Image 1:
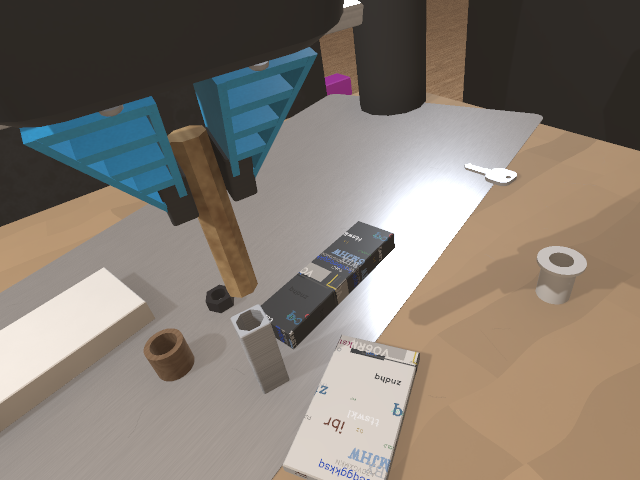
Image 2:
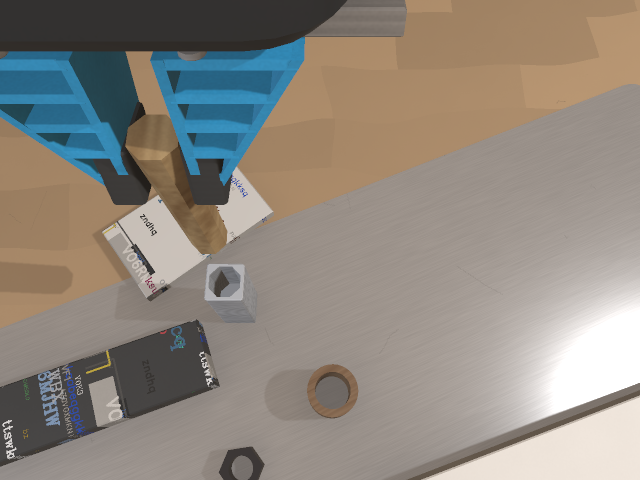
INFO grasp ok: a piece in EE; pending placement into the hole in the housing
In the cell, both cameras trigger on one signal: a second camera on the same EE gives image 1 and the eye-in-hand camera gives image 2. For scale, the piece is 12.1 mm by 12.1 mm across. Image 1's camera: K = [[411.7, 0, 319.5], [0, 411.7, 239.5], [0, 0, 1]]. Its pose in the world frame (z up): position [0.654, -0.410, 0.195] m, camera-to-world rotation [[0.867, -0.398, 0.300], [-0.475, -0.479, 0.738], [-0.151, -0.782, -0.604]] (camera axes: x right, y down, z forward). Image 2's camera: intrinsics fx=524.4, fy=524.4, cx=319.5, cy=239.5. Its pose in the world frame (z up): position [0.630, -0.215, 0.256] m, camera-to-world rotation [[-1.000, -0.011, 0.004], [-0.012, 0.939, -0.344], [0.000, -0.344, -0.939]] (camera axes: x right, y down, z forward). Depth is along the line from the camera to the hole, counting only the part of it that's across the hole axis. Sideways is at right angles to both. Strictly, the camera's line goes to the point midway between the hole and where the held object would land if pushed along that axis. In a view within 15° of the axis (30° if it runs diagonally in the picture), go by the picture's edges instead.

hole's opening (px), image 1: (249, 319)
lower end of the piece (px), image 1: (242, 286)
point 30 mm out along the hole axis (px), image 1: (231, 272)
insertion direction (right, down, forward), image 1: [0.15, 0.78, 0.60]
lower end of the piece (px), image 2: (209, 237)
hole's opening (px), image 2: (224, 281)
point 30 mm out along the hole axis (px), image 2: (209, 257)
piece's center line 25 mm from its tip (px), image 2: (193, 209)
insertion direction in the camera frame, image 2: [0.00, 0.34, 0.94]
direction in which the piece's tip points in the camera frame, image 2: [0.00, 0.34, 0.94]
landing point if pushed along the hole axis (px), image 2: (223, 261)
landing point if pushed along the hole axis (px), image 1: (258, 330)
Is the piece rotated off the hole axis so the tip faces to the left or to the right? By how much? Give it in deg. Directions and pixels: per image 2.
0 degrees
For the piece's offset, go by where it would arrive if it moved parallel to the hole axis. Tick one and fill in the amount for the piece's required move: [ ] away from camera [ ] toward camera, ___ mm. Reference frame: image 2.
Toward camera, 7.5 mm
